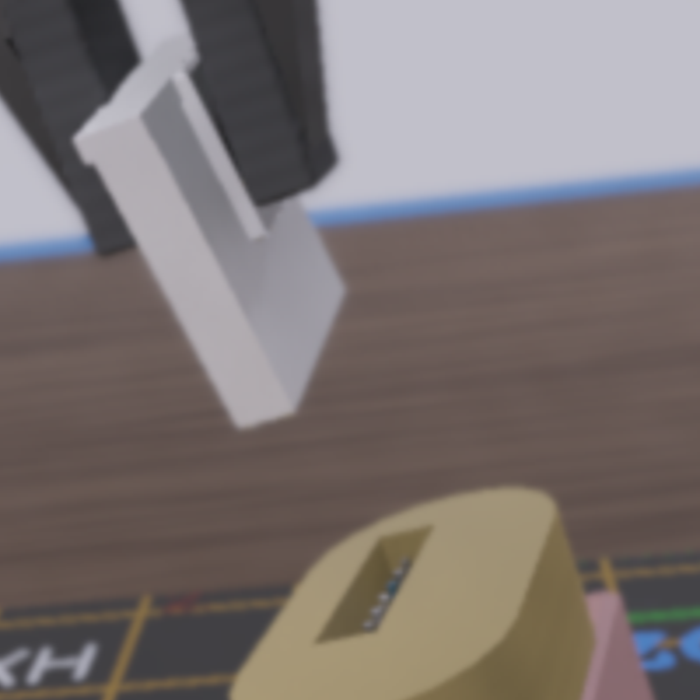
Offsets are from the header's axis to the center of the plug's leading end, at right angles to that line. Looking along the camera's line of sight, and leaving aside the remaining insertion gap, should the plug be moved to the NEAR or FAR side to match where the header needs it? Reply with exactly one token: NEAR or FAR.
NEAR
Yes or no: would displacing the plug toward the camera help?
Yes
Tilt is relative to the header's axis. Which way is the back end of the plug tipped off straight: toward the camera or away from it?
The back end is tipped toward the camera.
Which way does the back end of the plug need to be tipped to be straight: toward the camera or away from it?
The back end needs to be tipped away from the camera.
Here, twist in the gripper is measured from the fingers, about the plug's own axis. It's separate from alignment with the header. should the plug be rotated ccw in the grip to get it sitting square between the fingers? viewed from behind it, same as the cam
yes
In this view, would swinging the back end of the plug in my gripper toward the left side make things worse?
Yes
